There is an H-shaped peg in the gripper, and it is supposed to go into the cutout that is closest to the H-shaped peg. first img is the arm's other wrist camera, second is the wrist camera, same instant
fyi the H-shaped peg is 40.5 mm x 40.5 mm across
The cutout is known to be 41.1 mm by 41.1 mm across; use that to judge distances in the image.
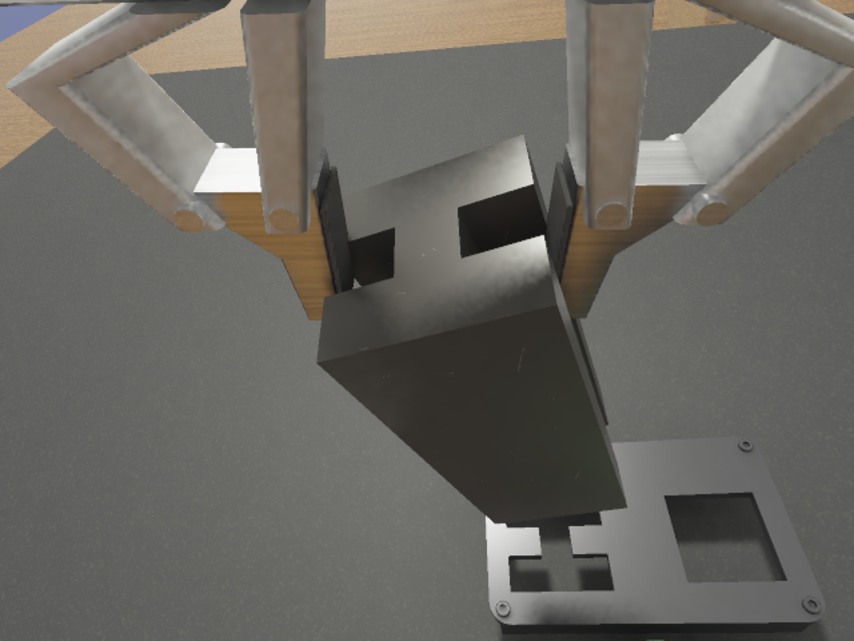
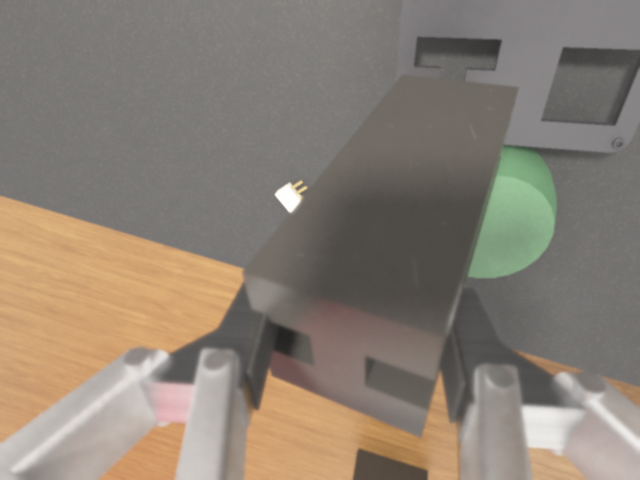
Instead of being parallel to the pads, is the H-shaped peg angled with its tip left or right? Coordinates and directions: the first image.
Right
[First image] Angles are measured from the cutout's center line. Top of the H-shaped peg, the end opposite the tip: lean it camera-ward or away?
Away
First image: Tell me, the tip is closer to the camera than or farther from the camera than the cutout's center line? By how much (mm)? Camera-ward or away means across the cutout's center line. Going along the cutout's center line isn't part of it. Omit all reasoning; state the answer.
1.2 mm closer
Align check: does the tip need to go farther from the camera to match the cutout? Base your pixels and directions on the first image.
Yes
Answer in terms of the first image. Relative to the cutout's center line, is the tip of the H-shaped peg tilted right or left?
Right
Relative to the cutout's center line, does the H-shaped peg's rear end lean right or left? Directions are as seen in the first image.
Left
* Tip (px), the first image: [549, 453]
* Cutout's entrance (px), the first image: [555, 540]
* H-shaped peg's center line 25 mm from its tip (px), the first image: [531, 423]
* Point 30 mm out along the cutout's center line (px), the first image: [555, 510]
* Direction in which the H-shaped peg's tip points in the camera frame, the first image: [0.38, 0.53, 0.76]
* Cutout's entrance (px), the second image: [451, 80]
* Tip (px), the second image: [449, 133]
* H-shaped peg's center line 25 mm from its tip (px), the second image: [433, 166]
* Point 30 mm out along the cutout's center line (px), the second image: [453, 97]
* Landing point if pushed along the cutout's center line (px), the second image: [446, 82]
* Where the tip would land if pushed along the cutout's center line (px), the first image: [549, 542]
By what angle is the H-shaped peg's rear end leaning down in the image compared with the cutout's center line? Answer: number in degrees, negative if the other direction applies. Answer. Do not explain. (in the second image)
8
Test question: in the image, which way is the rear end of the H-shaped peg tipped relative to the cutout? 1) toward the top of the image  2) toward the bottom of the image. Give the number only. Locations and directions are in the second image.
2
